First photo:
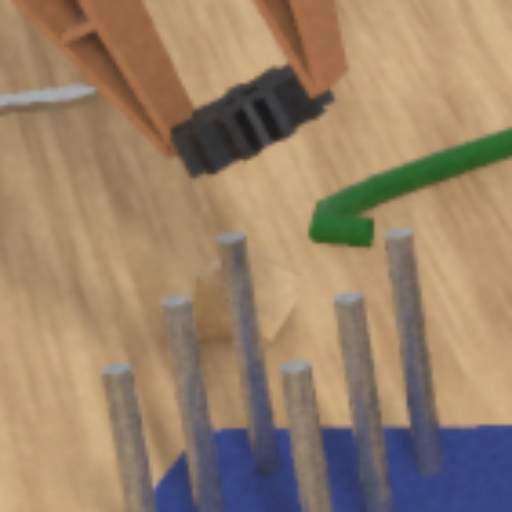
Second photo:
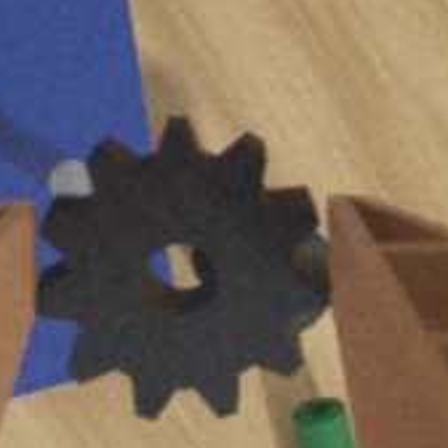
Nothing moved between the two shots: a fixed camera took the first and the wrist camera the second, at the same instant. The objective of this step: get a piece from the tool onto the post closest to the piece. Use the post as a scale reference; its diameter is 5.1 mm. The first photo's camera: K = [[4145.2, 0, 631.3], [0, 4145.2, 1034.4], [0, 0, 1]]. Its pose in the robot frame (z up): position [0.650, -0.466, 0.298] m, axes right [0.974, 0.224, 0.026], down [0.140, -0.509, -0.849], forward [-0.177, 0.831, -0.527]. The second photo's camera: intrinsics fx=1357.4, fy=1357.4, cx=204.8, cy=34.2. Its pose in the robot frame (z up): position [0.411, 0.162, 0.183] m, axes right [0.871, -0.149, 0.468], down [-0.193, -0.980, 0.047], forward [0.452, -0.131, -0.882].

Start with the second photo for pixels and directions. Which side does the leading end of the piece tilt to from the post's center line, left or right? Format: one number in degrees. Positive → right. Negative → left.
21
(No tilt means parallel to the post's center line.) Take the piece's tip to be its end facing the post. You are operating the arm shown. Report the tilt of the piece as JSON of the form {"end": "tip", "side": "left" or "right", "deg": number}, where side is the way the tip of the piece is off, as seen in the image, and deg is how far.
{"end": "tip", "side": "right", "deg": 21}
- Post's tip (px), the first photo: (295, 366)
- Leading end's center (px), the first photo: (262, 137)
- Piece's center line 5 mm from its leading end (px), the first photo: (247, 108)
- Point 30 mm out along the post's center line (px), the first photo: (267, 185)
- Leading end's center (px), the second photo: (183, 255)
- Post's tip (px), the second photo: (71, 182)
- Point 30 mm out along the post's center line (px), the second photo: (152, 236)
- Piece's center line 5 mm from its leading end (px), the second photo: (182, 272)
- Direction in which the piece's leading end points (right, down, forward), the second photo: [0.01, -0.13, 0.99]
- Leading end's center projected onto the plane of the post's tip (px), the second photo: (74, 182)
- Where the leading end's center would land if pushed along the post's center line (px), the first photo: (297, 366)
